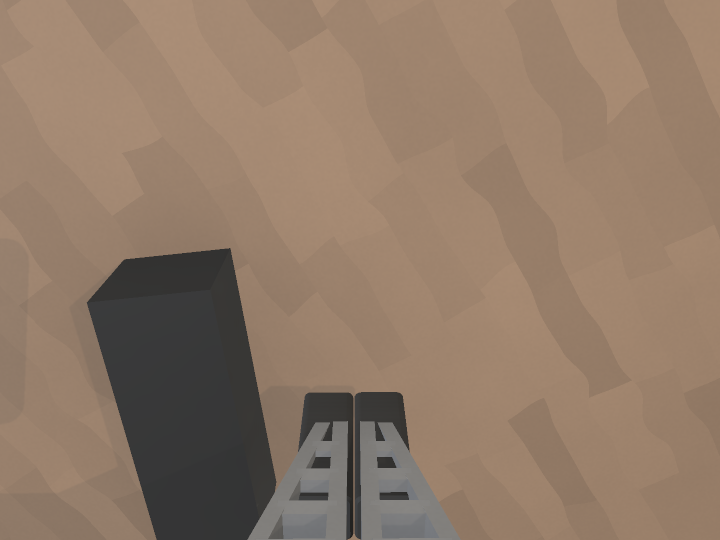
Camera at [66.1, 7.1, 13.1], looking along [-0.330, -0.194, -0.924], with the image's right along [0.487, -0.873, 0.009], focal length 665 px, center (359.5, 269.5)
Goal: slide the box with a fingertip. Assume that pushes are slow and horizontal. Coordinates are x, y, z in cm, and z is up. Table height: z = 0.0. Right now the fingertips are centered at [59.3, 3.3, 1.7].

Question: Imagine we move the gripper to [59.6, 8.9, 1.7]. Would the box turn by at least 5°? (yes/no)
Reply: yes
